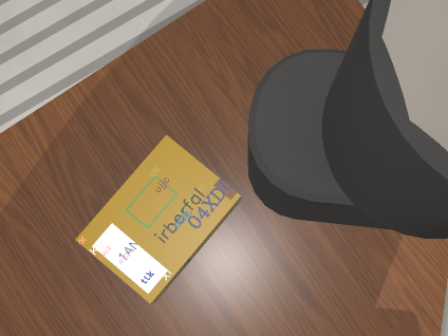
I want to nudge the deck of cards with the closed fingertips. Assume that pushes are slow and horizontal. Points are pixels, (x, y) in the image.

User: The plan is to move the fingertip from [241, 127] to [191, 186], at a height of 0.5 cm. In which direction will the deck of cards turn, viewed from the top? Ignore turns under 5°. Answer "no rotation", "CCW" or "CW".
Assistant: no rotation
